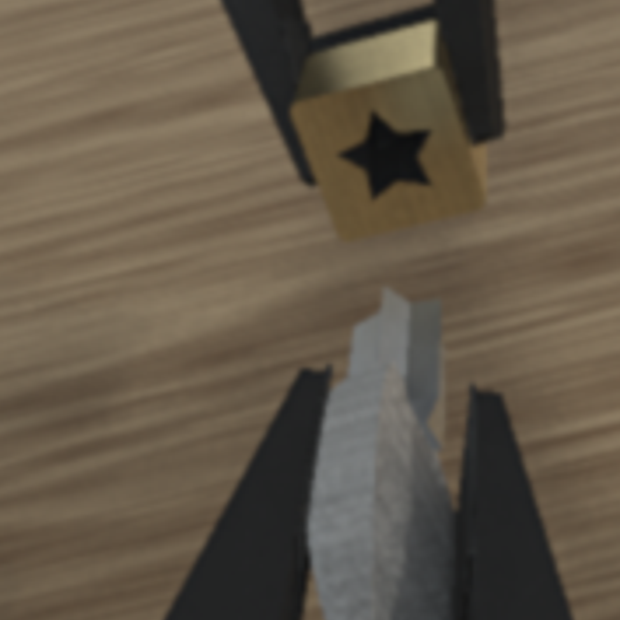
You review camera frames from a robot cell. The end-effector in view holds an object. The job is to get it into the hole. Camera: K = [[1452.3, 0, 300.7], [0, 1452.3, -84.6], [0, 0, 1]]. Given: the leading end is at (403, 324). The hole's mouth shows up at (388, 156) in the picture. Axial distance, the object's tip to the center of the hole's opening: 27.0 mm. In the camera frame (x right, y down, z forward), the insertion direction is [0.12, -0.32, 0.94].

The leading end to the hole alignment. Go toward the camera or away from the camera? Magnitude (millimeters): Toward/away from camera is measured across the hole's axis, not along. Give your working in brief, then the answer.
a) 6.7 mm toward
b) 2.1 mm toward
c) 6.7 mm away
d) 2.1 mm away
Leading end at (403, 324), hole at (388, 156)
Gap along the axis ≈ 27.0 mm
Pushed straight in, it lands at (414, 205)
Its miss has a component of 45.0 px away from the camera
Scale that way ≈ 6.76 px/mm
Offset = 45.0 / 6.76 = 6.7 mm
=> a
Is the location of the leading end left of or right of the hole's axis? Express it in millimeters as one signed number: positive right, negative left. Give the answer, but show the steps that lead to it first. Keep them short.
Leading end at (403, 324), hole at (388, 156)
Gap along the axis ≈ 27.0 mm
Pushed straight in, it lands at (414, 205)
Its miss has a component of 31.1 px right
Scale that way ≈ 7.64 px/mm
Offset = 31.1 / 7.64 = 4.1 mm
=> 4.1
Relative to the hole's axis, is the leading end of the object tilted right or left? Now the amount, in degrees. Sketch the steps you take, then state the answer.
Leading end at (403, 324)
30 mm back along its center line: (390, 515)
If it were straight, that would be at (386, 507)
The difference has a component of 4.7 px right
At about 10.58 px/mm, that's 4.7 / 10.58 = 0.4 mm
Its tail end leans asin(0.4 / 30) = 1° that way, so its leading end points left
=> 1° left
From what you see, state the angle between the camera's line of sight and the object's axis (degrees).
36
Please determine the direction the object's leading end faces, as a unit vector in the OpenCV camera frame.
[0.11, -0.34, 0.93]
